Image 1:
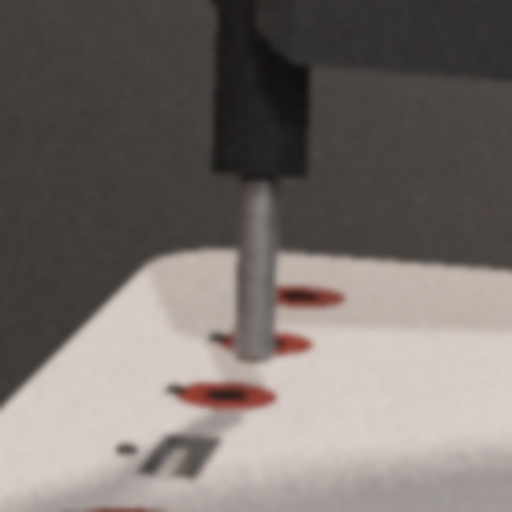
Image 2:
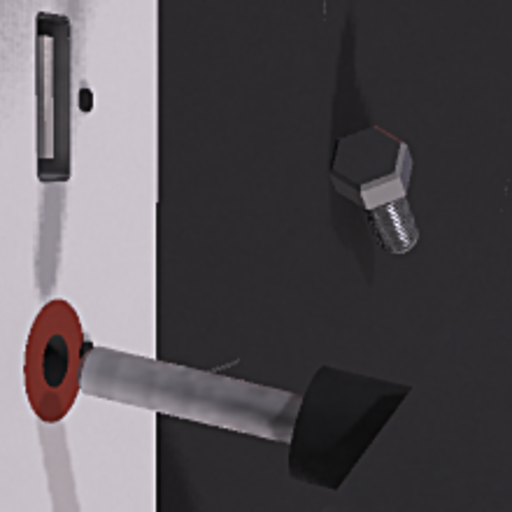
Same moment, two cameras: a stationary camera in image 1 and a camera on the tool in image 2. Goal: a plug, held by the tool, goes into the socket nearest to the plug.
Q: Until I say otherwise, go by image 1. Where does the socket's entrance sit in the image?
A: (225, 395)
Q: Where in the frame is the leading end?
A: (254, 361)
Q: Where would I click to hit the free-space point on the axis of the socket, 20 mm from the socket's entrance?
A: (231, 194)
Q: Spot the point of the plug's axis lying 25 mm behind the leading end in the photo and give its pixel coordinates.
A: (261, 104)
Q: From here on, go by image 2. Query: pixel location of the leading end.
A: (84, 368)
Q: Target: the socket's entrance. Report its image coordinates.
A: (55, 361)
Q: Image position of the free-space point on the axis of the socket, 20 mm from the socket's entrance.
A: (302, 376)
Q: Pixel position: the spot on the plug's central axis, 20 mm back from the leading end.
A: (334, 428)
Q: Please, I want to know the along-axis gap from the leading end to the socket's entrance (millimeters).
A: 3.6 mm
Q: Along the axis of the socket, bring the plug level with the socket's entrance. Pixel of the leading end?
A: (38, 365)
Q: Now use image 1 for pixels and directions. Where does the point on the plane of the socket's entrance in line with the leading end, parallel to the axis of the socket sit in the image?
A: (253, 398)
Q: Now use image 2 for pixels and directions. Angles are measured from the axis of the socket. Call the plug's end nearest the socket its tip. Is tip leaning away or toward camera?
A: toward
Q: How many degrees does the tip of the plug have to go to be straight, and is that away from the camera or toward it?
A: 3.8°, away from the camera
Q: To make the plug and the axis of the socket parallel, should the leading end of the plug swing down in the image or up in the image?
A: Down
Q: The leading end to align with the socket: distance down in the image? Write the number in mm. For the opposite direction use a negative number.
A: -0.4
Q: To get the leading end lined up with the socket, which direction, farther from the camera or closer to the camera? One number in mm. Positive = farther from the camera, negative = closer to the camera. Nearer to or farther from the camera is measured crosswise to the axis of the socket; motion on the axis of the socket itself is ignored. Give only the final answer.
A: 2.7
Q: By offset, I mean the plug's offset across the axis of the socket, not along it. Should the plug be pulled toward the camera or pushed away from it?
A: pushed
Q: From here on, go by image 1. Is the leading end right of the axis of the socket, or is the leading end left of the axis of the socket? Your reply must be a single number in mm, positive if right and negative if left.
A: 2.6
